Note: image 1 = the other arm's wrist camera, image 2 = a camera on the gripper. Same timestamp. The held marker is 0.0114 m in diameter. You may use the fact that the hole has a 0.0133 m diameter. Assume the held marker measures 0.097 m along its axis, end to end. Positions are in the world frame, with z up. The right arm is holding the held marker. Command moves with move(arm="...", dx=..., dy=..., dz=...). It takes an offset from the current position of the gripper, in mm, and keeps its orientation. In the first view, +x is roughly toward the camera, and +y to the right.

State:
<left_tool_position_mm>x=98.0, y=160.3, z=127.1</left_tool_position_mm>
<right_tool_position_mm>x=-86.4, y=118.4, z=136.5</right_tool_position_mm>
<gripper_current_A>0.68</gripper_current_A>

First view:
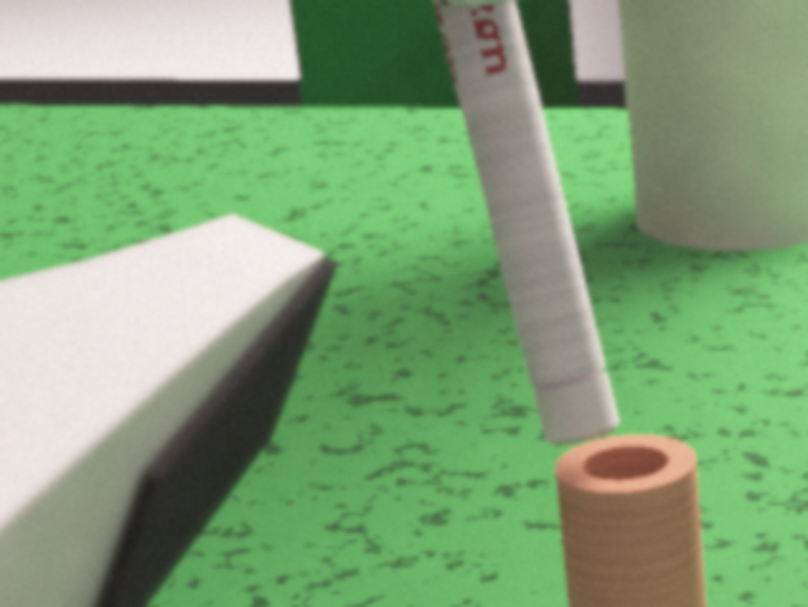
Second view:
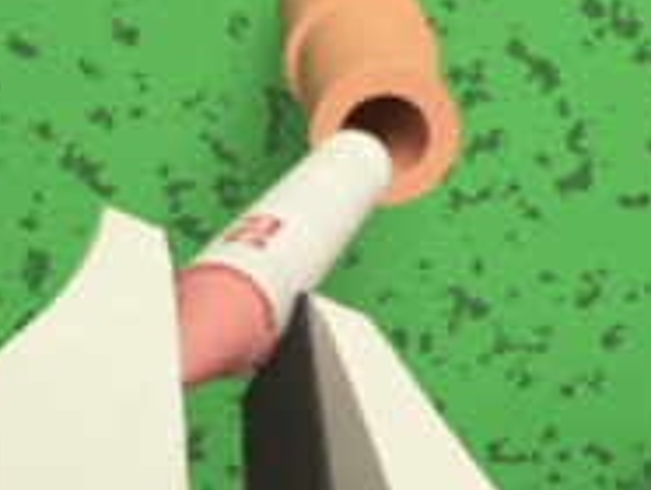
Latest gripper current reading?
0.68 A

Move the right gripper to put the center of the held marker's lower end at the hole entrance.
move(arm="right", dx=-0.8, dy=5.8, dz=-4.9)
